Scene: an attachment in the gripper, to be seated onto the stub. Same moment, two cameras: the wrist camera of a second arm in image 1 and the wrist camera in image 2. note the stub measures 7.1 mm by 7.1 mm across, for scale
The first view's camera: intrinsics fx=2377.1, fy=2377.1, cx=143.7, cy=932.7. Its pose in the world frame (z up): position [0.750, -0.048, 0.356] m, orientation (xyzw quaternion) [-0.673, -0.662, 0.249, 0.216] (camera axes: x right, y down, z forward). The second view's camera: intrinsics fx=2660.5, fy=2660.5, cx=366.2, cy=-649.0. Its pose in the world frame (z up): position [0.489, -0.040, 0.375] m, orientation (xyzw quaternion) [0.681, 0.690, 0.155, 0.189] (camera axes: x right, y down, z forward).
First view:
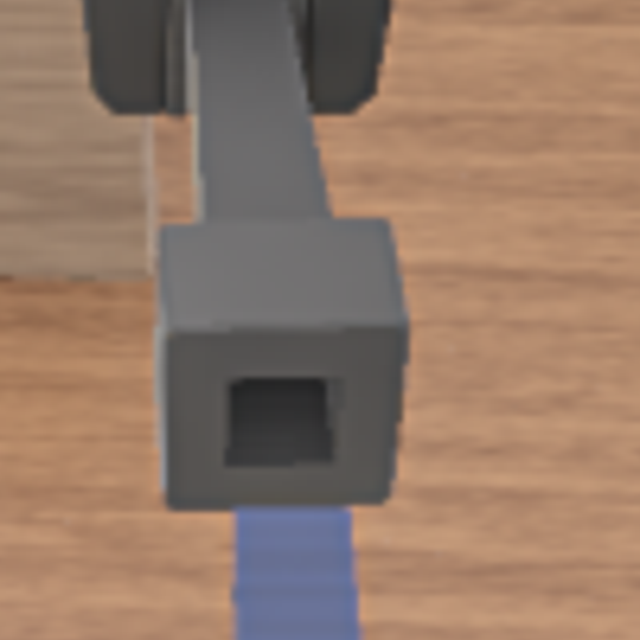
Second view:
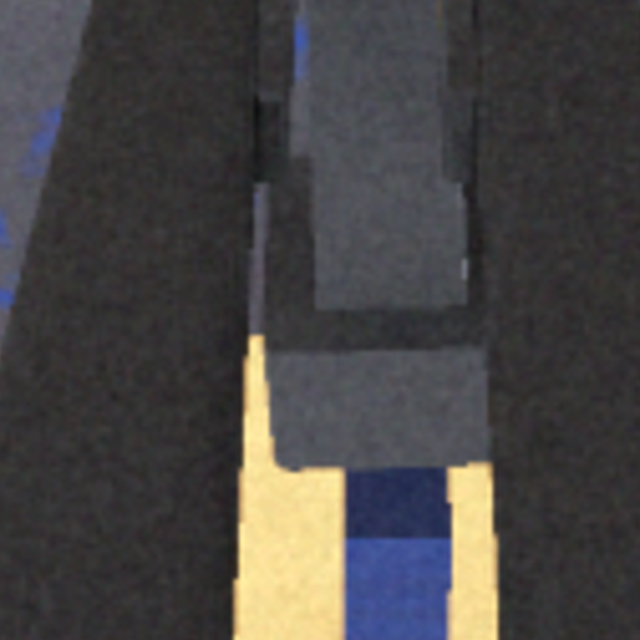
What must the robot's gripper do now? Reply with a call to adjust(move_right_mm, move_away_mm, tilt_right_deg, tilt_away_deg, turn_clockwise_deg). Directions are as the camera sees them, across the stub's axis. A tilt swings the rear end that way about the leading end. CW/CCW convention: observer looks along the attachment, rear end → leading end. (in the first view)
adjust(0.0, 0.2, 2, 1, 0)

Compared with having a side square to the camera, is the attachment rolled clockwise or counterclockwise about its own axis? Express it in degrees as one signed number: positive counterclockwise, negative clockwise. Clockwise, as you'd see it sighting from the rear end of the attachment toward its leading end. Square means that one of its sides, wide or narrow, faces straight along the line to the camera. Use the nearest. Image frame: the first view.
8.0
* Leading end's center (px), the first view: [283, 422]
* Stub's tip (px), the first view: [290, 551]
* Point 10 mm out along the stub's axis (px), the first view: [284, 446]
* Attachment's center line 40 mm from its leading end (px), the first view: [240, 72]
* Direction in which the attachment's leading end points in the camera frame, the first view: [0.05, 0.80, -0.60]
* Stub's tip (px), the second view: [397, 493]
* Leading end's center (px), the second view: [398, 366]
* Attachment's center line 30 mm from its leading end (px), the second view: [378, 17]
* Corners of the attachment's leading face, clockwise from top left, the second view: [279, 272], [515, 265], [527, 467], [271, 475]
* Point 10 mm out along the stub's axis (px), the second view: [397, 388]
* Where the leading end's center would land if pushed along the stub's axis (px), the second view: [397, 495]
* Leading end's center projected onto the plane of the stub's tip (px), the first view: [290, 549]
